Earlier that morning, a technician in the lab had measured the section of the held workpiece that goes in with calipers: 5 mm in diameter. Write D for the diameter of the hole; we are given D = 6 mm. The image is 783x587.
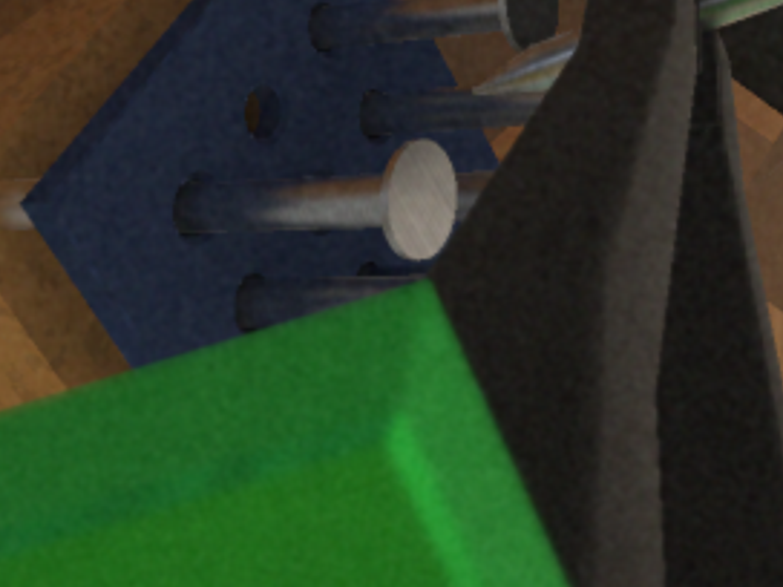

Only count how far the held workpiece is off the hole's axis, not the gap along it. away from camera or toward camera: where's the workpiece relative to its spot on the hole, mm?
away from camera, 1.1 mm
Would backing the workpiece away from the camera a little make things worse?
Yes
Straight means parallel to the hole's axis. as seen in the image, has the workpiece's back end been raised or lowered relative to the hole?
it's been raised.
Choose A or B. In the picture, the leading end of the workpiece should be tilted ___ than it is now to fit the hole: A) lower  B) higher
B
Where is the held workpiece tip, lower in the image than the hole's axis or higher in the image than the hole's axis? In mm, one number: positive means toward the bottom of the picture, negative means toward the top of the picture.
-0.4
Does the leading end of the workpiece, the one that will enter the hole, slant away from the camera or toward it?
toward
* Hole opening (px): (267, 111)
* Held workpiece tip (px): (473, 92)
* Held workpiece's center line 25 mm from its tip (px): (690, 12)
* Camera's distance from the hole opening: 19.3 cm
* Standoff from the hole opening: 28.1 mm
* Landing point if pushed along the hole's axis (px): (274, 107)
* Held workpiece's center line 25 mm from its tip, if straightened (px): (676, 76)
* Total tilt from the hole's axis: 26 deg
